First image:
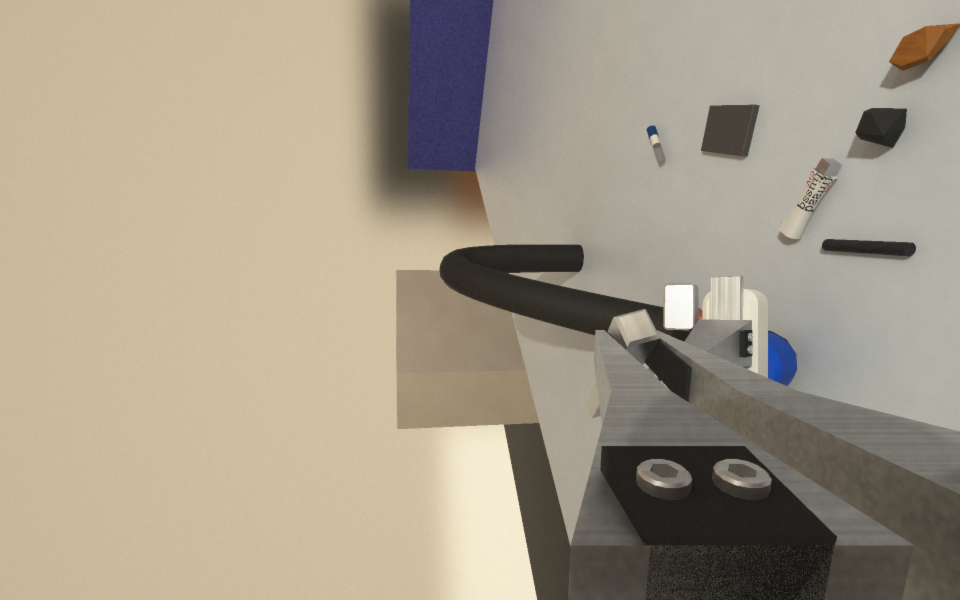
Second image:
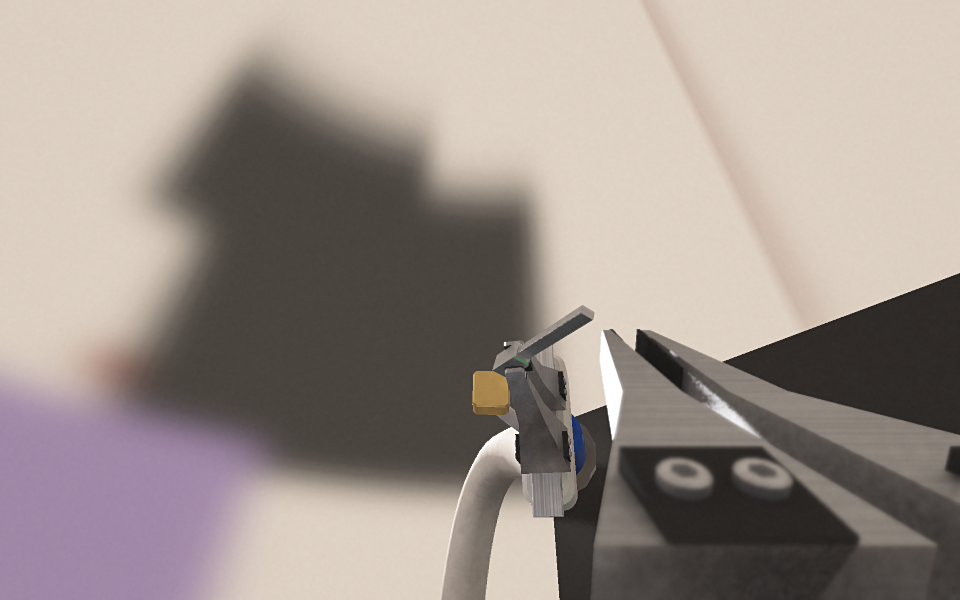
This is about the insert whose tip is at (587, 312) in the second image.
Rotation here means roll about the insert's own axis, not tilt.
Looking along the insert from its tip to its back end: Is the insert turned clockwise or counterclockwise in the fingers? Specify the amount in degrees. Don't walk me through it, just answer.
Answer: Clockwise, 15°
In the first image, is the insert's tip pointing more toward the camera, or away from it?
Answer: Away
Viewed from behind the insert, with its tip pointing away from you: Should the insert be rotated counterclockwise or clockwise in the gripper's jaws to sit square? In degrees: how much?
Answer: Clockwise, 15°
